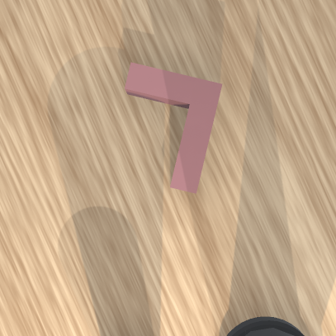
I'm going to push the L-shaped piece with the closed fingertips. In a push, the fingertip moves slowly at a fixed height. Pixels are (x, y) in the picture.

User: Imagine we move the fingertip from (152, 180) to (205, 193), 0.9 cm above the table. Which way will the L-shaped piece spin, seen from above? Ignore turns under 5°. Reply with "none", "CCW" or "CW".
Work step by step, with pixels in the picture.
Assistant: In the picture, it goes mostly right.
The center of mass is at (182, 118).
The push's line passes below the center of mass.
Pushing right, below the center of mass, turns it counterclockwise.
Answer: CCW
